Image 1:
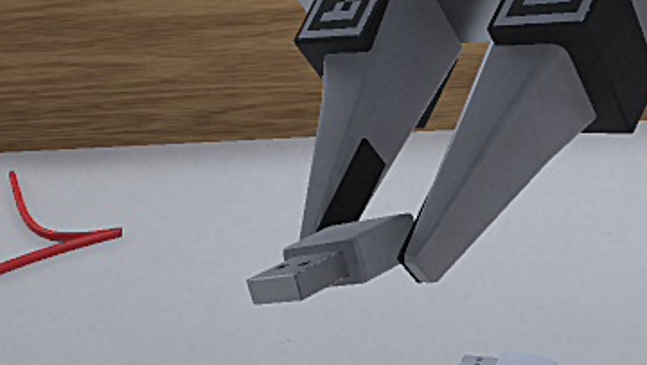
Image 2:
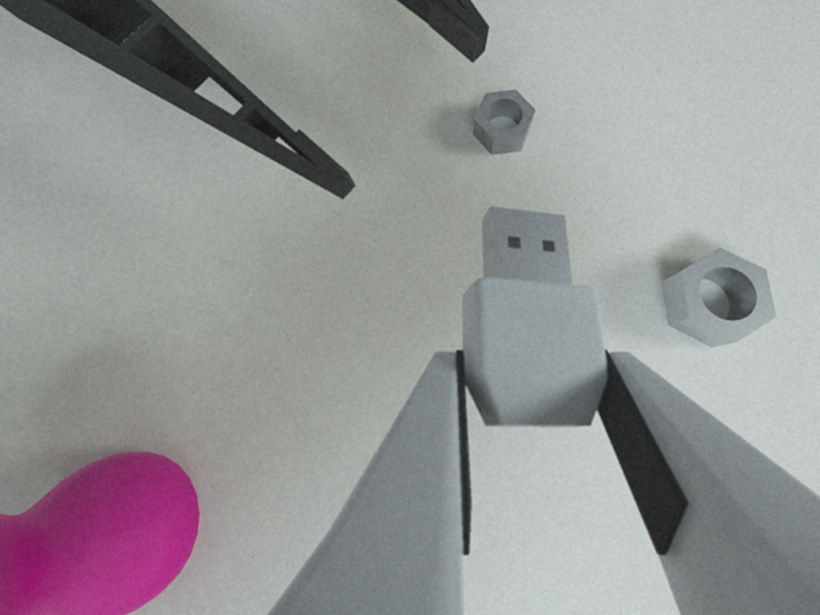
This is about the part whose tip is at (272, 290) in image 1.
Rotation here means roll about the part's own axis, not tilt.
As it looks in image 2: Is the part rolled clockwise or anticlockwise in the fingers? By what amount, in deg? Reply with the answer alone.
Clockwise, 13 degrees

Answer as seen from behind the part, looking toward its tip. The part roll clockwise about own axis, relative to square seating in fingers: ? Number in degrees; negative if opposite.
13
